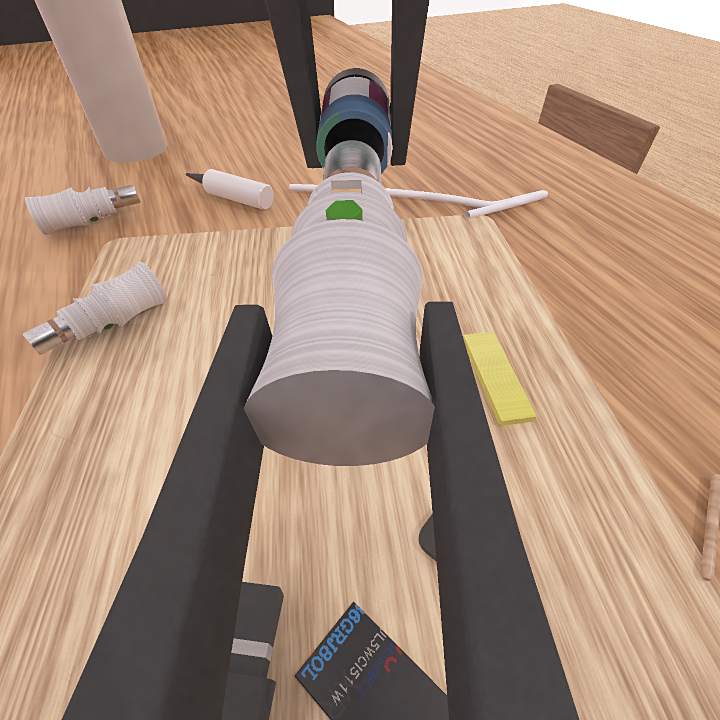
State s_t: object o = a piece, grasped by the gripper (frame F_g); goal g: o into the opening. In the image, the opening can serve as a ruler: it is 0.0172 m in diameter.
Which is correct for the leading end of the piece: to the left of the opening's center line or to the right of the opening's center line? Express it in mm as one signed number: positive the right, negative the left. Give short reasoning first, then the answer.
Leading end at [352, 167], opening at [354, 150]
Gap along the axis ≈ 11.1 mm
Pushed straight in, it lands at [353, 147]
Its miss has a component of 0.7 px to the left
Scale that way ≈ 3.51 px/mm
Offset = 0.7 / 3.51 = 0.2 mm
Final answer: -0.2

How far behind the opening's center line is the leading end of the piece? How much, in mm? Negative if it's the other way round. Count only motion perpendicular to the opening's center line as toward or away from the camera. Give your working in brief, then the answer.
Leading end at [352, 167], opening at [354, 150]
Gap along the axis ≈ 11.1 mm
Pushed straight in, it lands at [353, 147]
Its miss has a component of 3.0 px toward the viewer
Scale that way ≈ 3.51 px/mm
Offset = 3.0 / 3.51 = 0.9 mm
Final answer: -0.9

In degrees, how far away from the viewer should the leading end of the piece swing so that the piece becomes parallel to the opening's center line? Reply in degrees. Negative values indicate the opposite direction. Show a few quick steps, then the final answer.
If it were straight, the piece would be seen about 28° from end-on
It's seen about 28° from end-on
Its tail end leans 28 - 28 = 0°
Final answer: 0
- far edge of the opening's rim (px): [352, 178]
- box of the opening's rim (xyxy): [324, 118, 384, 178]
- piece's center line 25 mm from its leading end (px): [350, 223]
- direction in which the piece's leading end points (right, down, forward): [0.01, -0.80, 0.61]
